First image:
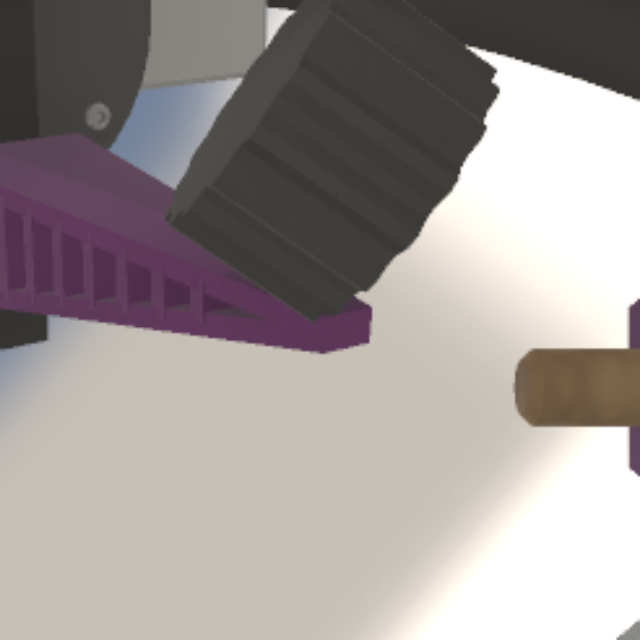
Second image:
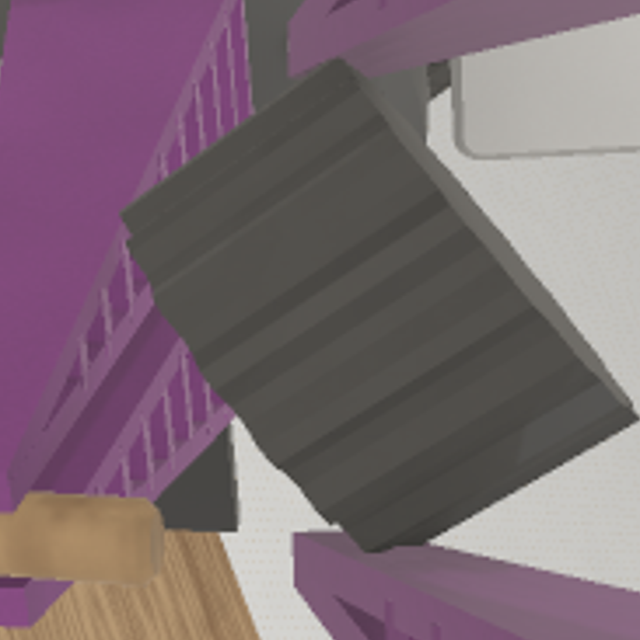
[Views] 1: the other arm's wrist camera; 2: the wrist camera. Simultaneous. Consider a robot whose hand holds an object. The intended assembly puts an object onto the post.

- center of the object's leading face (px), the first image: (394, 195)
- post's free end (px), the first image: (521, 387)
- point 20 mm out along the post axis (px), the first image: (331, 387)
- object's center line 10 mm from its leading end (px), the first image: (324, 145)
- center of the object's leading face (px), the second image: (258, 375)
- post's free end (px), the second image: (157, 543)
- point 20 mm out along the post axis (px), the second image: (395, 558)
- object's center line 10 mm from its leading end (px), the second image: (368, 304)
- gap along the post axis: 12 mm
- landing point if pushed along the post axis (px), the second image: (109, 373)
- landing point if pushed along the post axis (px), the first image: (499, 194)

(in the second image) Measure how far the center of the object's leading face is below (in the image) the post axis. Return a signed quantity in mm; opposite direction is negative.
-15

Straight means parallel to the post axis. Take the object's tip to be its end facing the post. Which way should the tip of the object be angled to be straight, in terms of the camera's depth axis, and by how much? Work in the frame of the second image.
Toward the camera, 5°

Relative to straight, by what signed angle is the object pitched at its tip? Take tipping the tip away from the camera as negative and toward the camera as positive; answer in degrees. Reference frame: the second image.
-5°

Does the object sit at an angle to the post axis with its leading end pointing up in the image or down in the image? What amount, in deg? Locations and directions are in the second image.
down, 35°

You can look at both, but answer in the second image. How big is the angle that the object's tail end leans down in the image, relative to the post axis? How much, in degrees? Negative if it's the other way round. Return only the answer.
-35

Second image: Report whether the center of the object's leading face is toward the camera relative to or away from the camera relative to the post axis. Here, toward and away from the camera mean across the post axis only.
toward

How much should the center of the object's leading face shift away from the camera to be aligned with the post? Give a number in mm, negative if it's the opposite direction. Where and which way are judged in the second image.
19

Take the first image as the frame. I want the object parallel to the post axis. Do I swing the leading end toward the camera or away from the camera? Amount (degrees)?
toward, 11°

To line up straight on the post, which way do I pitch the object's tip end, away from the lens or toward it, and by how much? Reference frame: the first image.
Toward the lens, 11°
